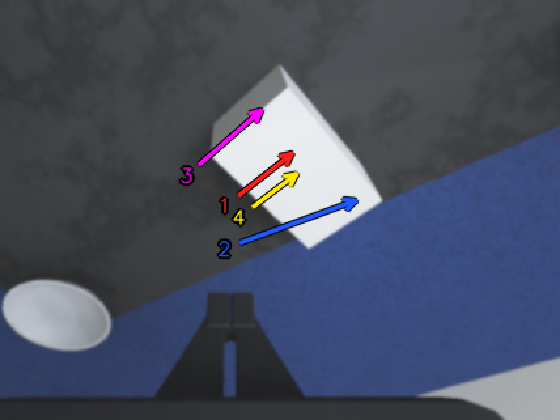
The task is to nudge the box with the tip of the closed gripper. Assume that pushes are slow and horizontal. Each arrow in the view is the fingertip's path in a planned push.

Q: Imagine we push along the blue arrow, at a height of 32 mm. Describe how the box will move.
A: It slides, and turns counterclockwise by about 40° (seen from above).
